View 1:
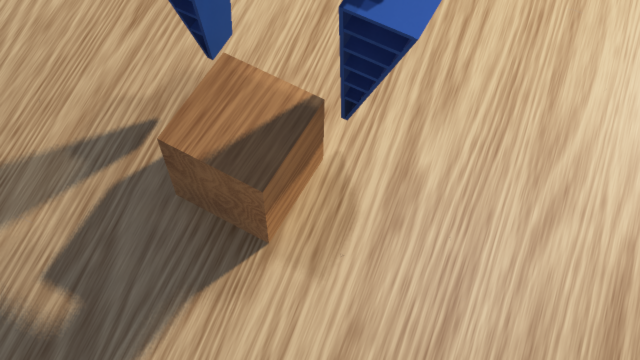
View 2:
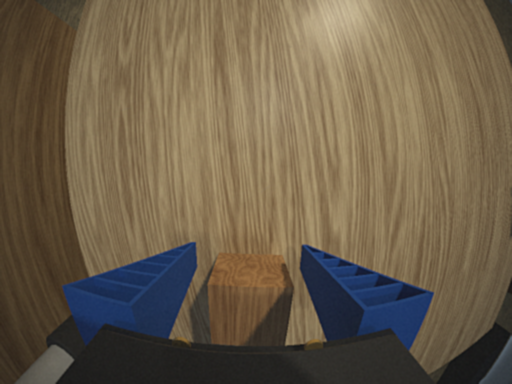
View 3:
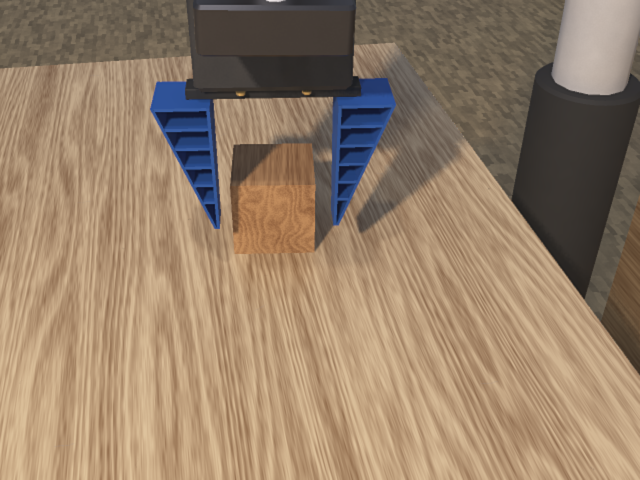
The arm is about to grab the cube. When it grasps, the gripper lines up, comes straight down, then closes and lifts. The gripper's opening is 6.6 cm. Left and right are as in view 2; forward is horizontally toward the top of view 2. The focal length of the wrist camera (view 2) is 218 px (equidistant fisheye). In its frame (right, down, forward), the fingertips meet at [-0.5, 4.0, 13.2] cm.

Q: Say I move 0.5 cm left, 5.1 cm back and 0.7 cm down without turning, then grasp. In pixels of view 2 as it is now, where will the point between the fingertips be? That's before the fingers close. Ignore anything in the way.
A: [243, 314]

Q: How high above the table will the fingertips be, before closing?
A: 2.8 cm

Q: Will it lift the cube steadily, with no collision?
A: Yes.

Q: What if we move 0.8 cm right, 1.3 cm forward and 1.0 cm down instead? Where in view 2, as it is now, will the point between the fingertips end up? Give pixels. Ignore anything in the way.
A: [261, 232]

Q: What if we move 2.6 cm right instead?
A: [290, 256]
